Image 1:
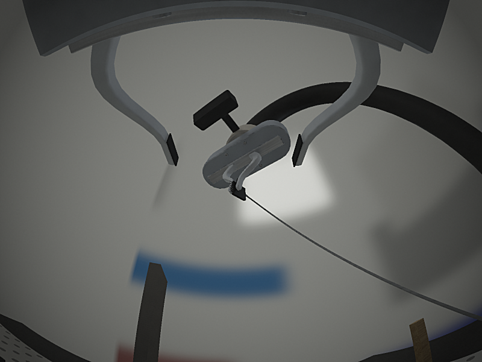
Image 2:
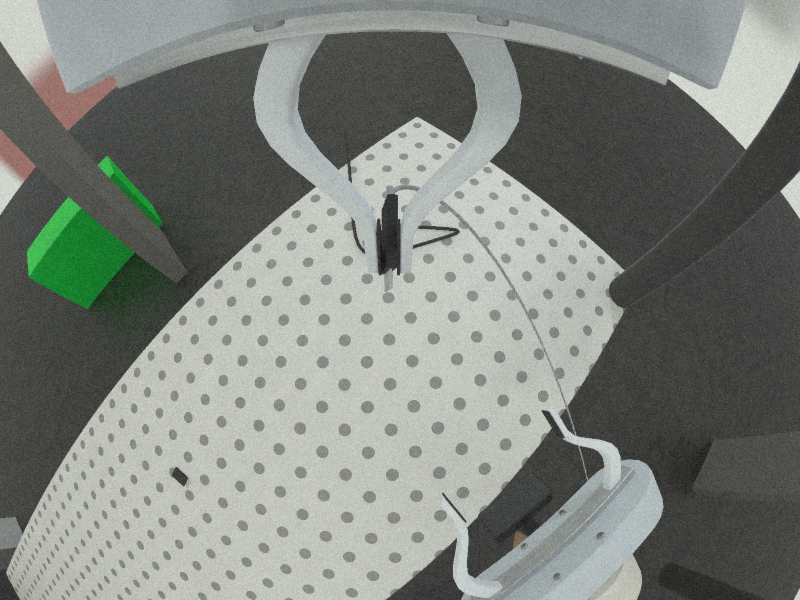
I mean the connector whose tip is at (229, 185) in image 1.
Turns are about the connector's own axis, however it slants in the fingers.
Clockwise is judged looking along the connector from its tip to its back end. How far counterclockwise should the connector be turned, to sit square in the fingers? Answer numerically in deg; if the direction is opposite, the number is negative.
10
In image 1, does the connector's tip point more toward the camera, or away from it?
toward
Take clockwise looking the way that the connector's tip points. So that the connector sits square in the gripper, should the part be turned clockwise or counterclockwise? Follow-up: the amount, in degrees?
clockwise, 10°
